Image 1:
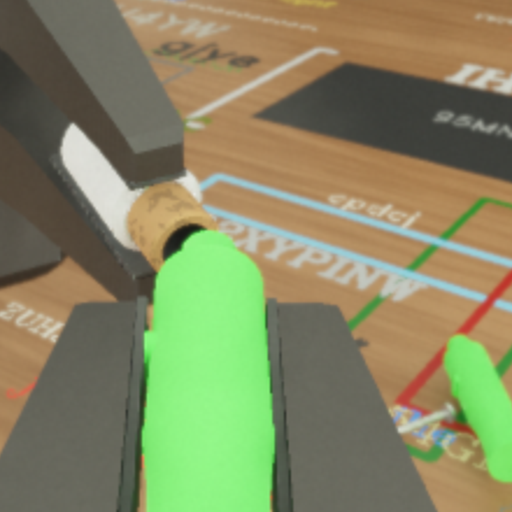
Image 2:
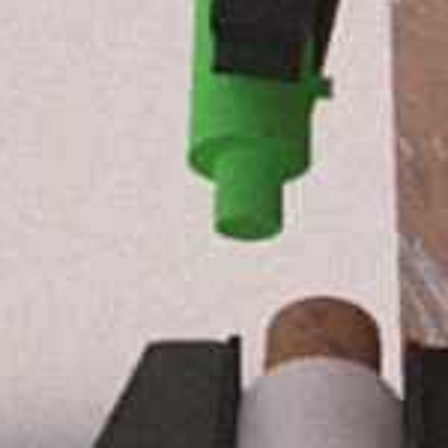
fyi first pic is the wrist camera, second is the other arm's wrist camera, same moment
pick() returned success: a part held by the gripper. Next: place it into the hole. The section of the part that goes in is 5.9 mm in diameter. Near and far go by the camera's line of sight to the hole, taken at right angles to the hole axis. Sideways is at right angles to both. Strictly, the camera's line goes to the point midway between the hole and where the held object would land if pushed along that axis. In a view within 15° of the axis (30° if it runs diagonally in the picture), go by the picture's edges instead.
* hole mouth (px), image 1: [186, 246]
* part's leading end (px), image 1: [209, 252]
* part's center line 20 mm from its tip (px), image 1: [208, 383]
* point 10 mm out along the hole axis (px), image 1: [225, 295]
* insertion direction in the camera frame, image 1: [-0.45, -0.44, 0.78]
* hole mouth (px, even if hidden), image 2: [323, 334]
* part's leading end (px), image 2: [248, 228]
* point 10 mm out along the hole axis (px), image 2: [325, 250]
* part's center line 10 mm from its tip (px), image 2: [250, 123]
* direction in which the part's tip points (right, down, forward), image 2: [0.01, 0.88, -0.48]
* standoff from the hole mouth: 10.0 mm
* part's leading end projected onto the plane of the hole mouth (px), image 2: [239, 312]
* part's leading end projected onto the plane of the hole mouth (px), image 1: [169, 204]

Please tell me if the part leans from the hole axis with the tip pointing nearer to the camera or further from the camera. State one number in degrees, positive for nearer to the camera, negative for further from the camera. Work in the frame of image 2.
-27

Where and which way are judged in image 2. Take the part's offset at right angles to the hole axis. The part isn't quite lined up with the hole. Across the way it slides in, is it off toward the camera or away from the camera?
toward

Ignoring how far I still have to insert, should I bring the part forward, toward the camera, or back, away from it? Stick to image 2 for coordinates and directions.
I should bring it back.

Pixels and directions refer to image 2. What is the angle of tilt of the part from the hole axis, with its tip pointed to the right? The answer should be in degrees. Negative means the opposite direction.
3

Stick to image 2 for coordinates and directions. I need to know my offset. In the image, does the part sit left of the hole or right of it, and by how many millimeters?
Left of it, 6.7 mm

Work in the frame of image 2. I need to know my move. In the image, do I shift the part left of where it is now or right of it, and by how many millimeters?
Right of it, 6.7 mm
